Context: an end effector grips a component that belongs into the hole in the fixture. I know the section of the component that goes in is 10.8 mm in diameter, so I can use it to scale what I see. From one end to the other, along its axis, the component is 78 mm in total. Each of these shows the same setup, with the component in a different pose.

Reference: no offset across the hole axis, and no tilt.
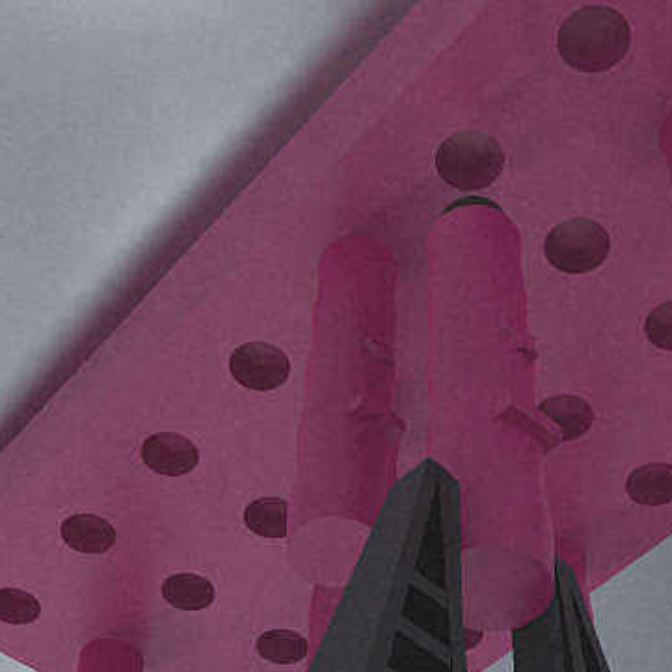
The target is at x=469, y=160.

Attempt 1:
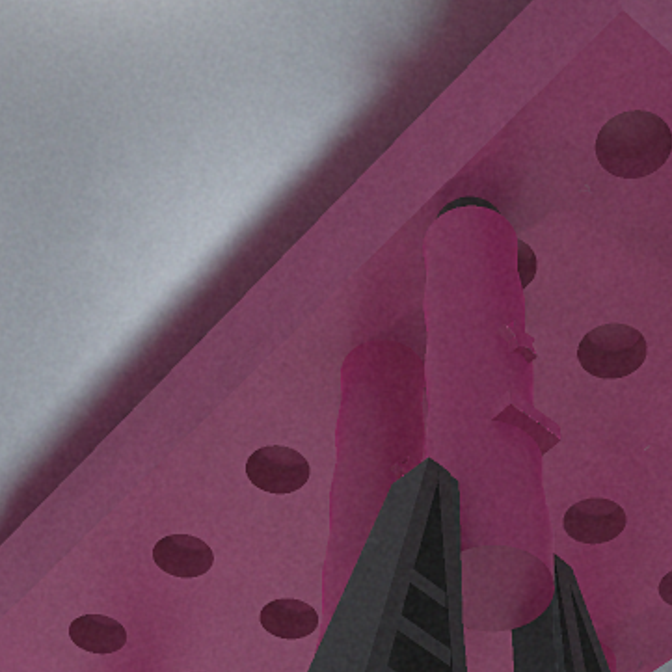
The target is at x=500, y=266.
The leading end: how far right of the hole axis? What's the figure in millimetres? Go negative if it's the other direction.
-4.7

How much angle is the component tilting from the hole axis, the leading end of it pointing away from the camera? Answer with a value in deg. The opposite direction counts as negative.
0

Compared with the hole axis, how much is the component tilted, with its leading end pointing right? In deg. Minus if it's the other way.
-1

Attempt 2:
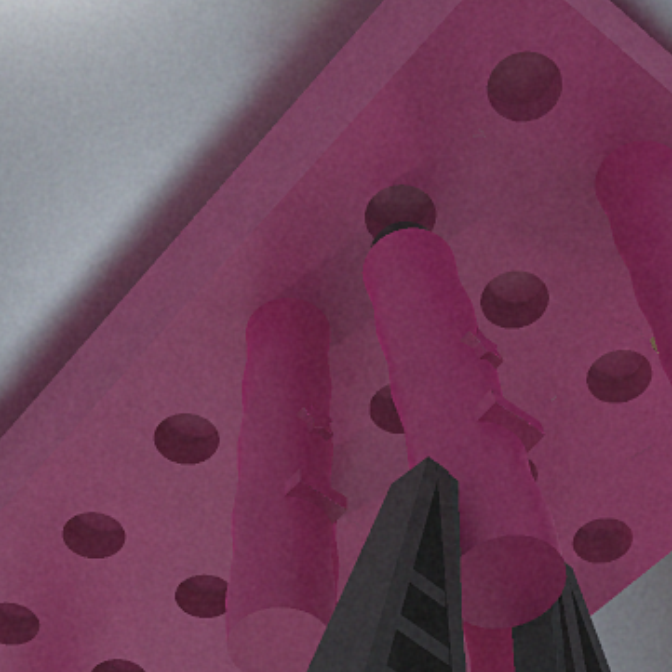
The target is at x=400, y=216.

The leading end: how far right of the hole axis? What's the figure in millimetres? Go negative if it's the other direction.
-0.2

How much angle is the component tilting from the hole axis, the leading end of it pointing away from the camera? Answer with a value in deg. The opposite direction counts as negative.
+2

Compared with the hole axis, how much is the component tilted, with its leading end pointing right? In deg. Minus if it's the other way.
-5

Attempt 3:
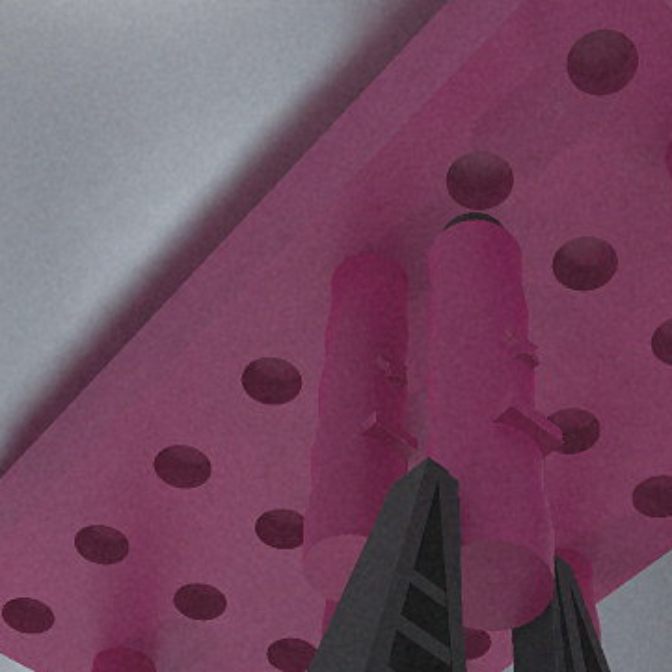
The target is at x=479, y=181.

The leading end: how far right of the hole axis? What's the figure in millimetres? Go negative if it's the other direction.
-1.5

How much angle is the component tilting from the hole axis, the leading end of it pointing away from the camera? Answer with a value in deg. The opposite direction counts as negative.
+3

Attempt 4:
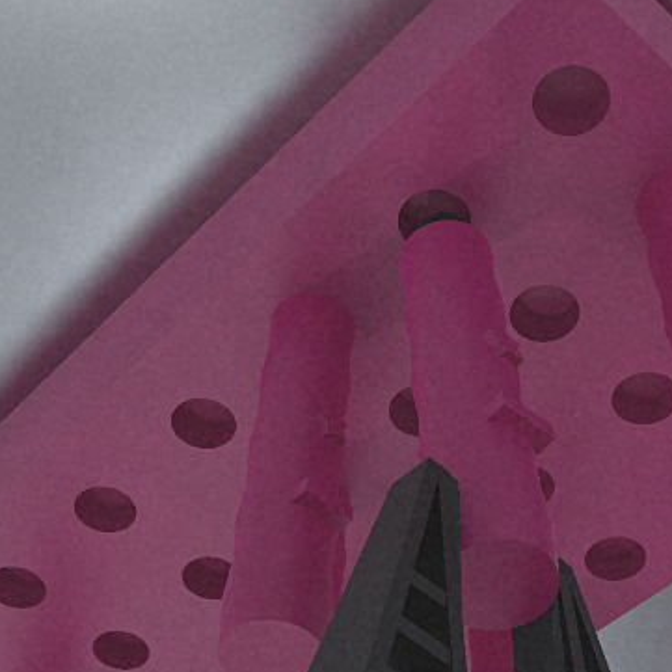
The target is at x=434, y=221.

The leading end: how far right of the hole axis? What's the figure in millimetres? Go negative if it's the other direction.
+1.3

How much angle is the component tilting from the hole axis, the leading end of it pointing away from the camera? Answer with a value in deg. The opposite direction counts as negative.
+3

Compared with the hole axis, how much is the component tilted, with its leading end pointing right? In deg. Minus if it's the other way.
-4

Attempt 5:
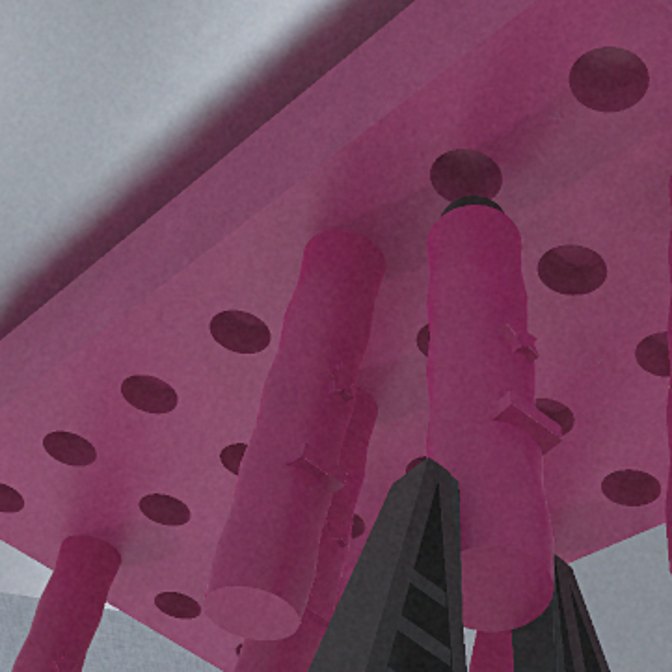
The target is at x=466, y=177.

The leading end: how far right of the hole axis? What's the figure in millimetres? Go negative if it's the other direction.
+2.3

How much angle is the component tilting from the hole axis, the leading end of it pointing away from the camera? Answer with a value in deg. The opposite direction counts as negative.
+11

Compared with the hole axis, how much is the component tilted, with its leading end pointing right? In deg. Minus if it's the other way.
-6

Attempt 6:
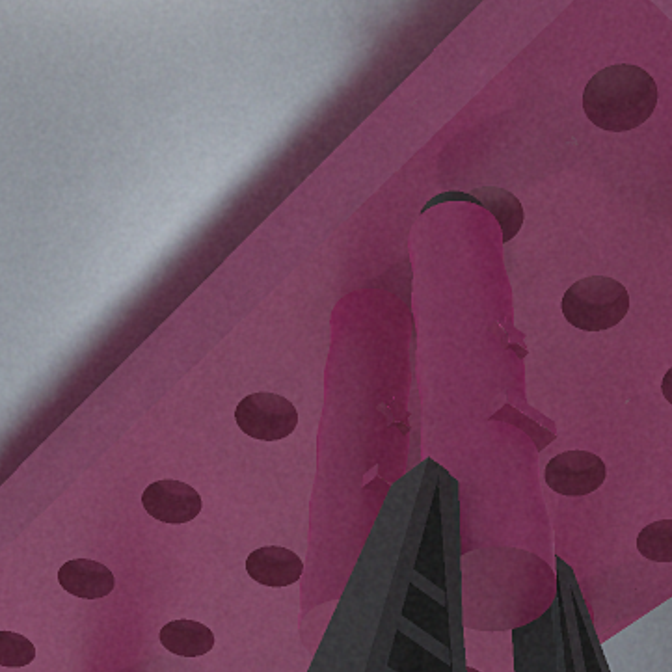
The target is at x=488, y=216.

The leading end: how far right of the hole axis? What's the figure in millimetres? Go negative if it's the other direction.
-5.8

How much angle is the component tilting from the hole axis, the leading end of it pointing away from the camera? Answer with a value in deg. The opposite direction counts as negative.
-1

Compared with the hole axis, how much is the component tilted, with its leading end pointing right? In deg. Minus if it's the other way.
-3
